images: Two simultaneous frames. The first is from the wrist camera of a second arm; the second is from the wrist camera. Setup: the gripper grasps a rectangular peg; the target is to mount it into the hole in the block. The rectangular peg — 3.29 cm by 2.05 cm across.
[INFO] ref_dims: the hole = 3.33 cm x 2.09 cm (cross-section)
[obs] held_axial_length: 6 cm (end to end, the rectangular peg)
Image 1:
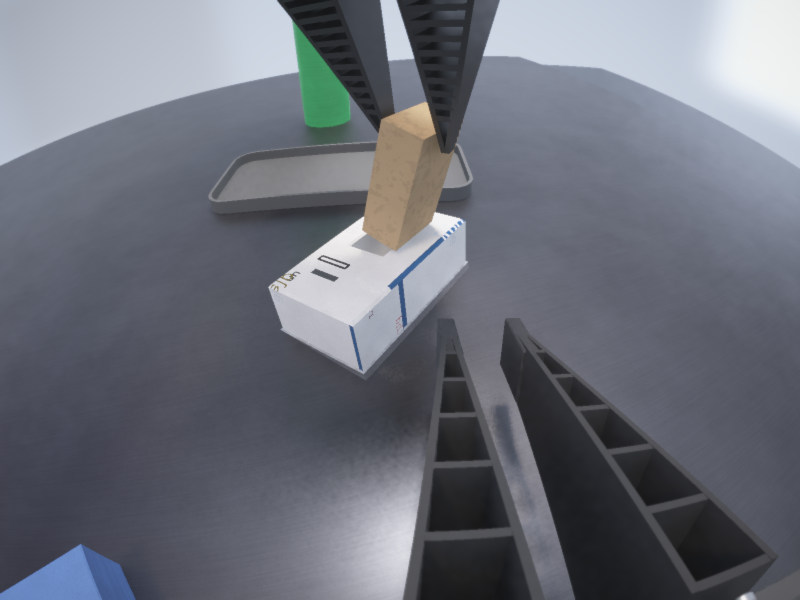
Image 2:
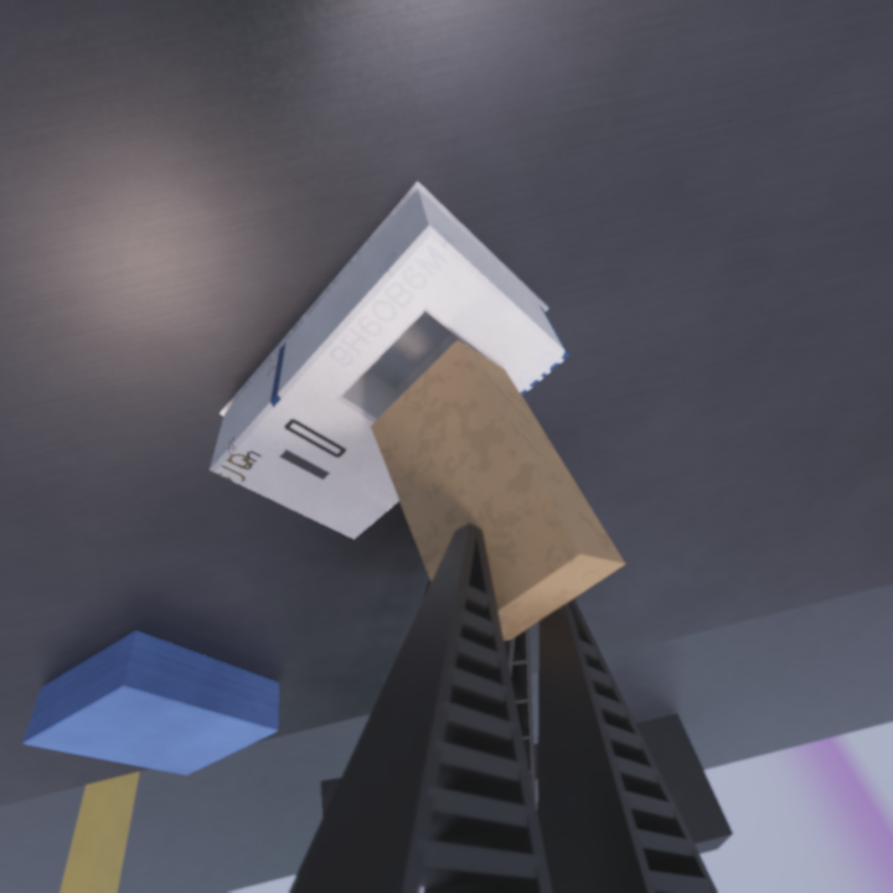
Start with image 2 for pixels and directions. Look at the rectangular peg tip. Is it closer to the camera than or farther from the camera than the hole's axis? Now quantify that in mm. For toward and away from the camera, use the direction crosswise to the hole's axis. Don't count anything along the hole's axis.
Farther, 3.6 mm

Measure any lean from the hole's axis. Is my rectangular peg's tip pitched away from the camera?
No.

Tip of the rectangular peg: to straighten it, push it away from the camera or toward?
Away
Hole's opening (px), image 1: [385, 233]
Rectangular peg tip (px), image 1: [398, 225]
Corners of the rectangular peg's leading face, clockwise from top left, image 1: [361, 230], [400, 203], [432, 221], [395, 251]
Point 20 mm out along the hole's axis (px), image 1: [381, 199]
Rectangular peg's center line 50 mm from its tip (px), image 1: [419, 138]
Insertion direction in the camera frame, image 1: [0.09, 0.76, 0.64]
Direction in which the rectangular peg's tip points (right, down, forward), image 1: [-0.19, 0.64, 0.75]
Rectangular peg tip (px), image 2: [438, 397]
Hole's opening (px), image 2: [411, 378]
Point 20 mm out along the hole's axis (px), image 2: [418, 425]
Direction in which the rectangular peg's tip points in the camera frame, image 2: [-0.36, -0.75, 0.55]
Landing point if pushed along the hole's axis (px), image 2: [435, 386]
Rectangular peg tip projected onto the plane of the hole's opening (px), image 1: [399, 234]

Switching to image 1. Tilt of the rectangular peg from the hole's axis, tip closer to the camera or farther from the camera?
Farther
